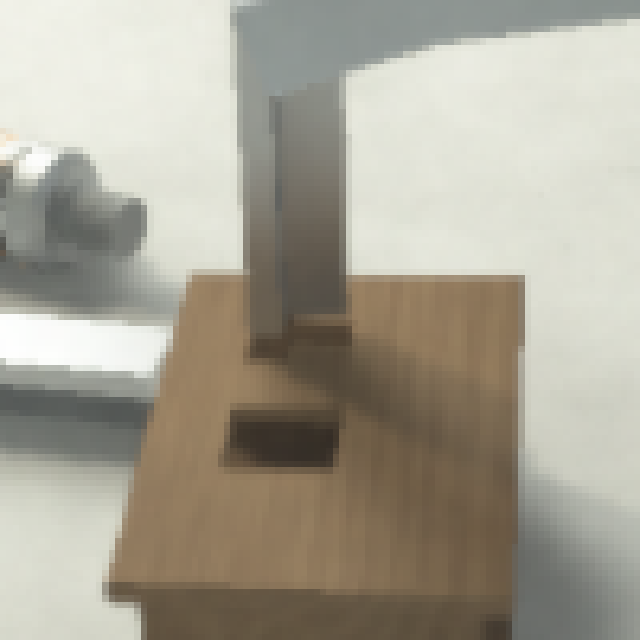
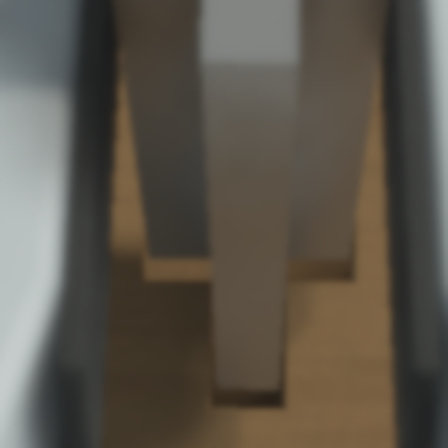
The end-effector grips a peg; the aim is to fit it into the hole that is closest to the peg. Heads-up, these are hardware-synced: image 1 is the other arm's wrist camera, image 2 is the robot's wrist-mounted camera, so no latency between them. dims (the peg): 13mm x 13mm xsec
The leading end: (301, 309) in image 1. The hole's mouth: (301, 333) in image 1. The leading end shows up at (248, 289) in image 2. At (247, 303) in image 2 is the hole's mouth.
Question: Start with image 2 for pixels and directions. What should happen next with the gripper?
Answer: It's lined up and straight, so slide it straight in.
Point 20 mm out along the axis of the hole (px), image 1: (297, 202)
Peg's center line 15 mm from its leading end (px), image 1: (297, 210)
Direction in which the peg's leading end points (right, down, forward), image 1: [0.08, 0.75, 0.65]
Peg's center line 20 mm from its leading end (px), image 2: (249, 197)
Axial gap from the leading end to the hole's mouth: 4 mm
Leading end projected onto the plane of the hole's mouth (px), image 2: (248, 303)
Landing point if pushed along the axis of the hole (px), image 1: (301, 333)
